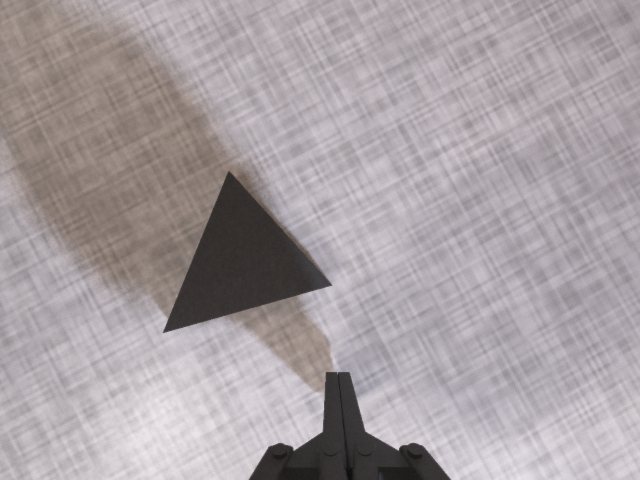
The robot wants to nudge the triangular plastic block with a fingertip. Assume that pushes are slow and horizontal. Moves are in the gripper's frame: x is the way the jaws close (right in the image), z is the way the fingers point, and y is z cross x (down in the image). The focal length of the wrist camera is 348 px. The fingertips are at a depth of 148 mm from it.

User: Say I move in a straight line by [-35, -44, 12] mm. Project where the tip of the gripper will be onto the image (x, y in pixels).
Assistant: [257, 285]

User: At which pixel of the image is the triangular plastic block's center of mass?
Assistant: [244, 262]

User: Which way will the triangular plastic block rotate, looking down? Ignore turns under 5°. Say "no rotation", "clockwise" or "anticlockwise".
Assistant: no rotation
